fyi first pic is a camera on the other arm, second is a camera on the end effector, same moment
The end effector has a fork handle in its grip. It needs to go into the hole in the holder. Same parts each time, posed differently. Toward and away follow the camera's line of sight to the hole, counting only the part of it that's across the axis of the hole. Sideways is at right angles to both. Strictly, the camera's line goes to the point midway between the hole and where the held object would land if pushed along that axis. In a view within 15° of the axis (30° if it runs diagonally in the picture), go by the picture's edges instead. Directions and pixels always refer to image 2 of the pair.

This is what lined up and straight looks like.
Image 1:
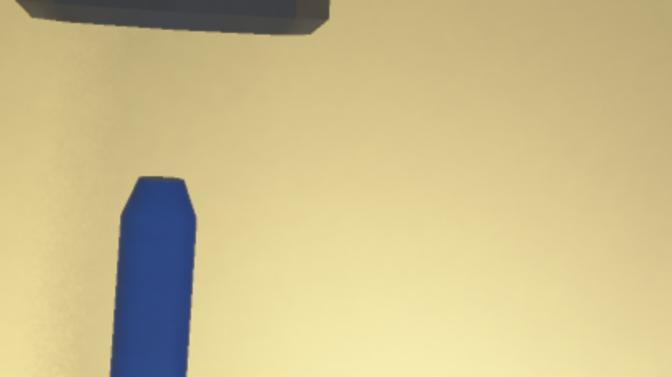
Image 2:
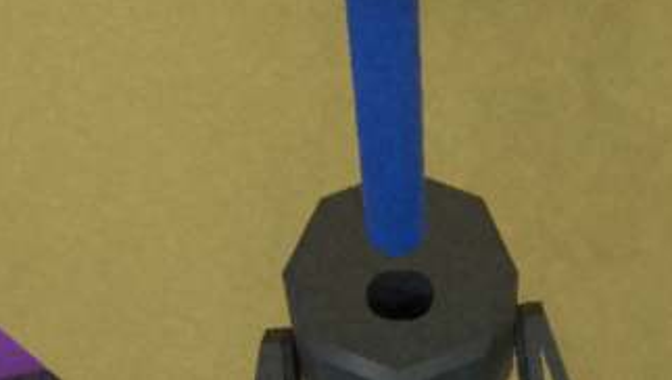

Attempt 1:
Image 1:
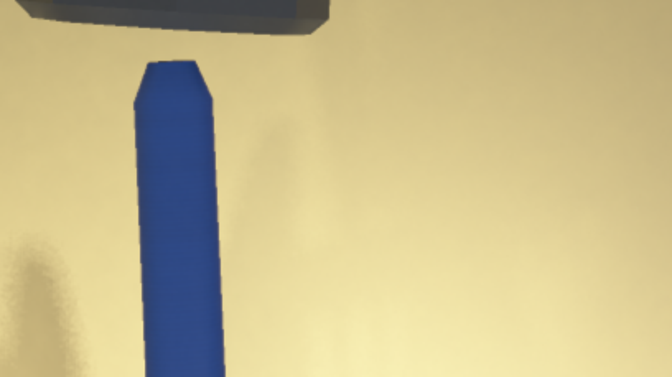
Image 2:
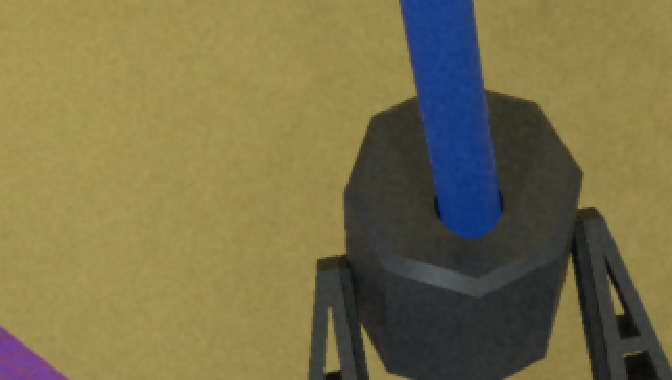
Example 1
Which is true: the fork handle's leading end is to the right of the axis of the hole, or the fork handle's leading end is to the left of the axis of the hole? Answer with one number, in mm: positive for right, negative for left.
0.8
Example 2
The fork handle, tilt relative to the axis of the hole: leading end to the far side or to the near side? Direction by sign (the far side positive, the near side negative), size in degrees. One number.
2
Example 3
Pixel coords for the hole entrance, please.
[468, 203]

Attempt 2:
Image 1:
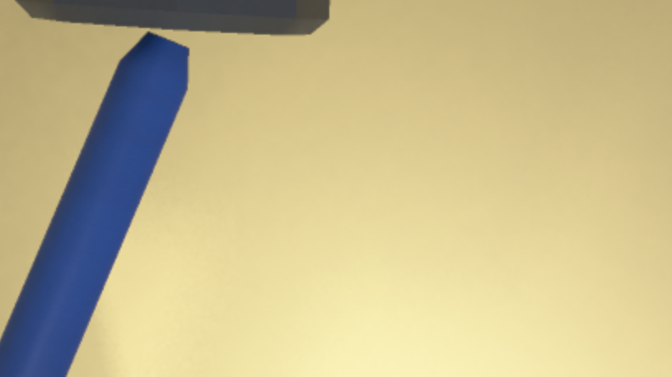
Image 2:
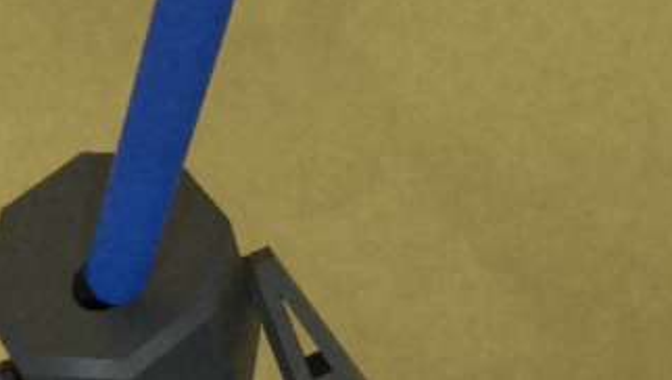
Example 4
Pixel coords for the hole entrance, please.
[108, 281]

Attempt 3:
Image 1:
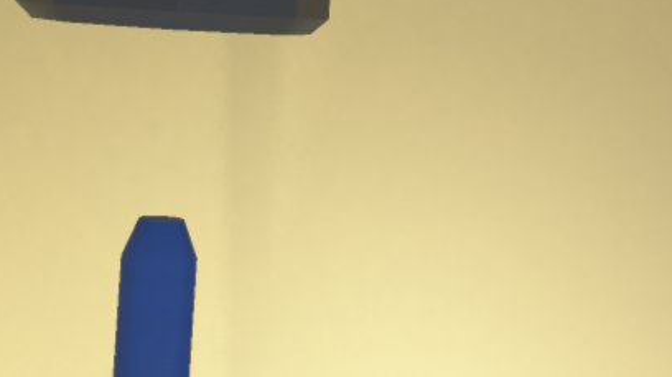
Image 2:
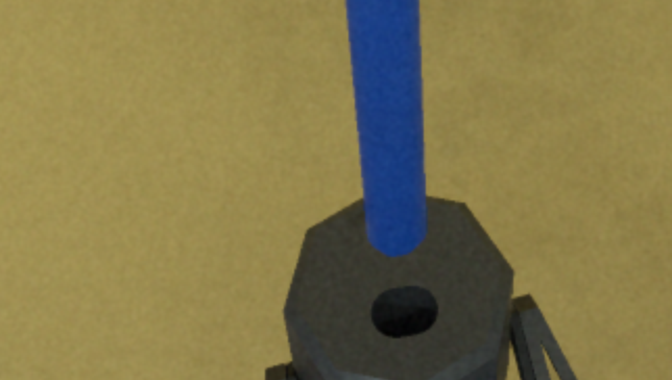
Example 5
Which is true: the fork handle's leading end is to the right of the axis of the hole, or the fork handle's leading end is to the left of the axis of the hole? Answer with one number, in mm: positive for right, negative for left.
-0.4
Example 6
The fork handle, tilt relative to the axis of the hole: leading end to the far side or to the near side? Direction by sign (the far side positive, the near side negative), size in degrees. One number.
0
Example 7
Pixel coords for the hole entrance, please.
[404, 311]

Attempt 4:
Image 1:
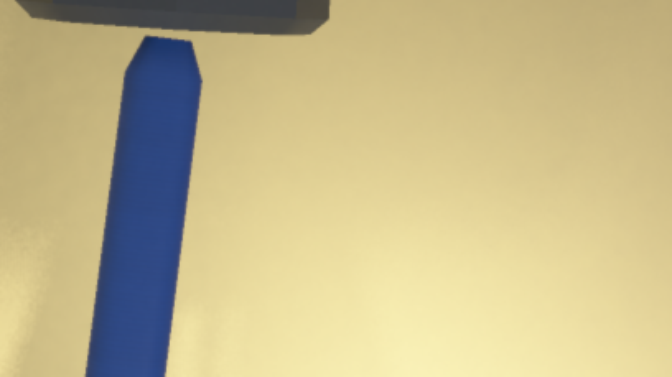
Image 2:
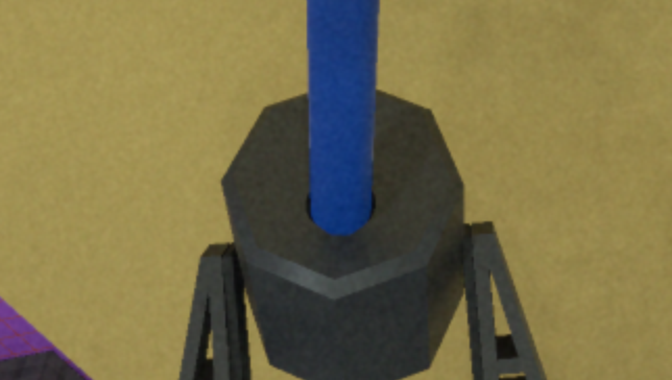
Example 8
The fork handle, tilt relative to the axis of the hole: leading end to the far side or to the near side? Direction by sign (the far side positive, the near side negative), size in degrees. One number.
2
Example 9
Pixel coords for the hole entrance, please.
[340, 203]

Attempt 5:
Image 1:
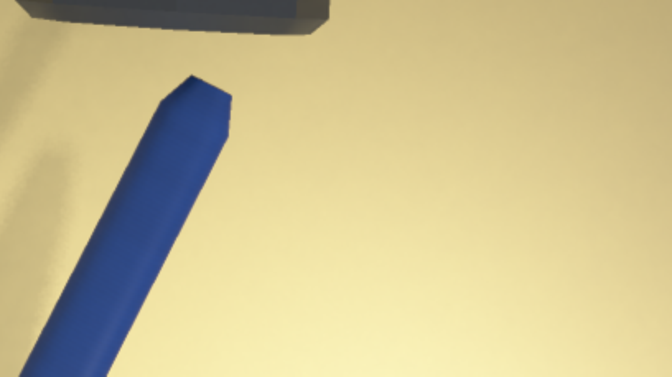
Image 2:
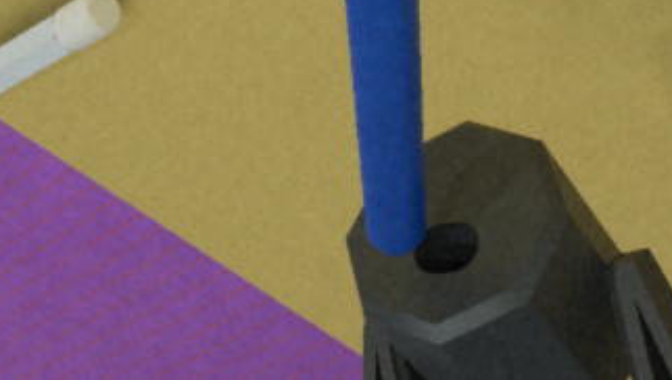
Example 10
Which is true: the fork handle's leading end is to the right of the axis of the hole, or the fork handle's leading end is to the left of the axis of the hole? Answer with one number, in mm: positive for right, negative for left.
-4.6
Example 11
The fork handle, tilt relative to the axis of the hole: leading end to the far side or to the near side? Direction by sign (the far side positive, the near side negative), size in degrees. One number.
17
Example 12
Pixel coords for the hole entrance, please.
[446, 247]
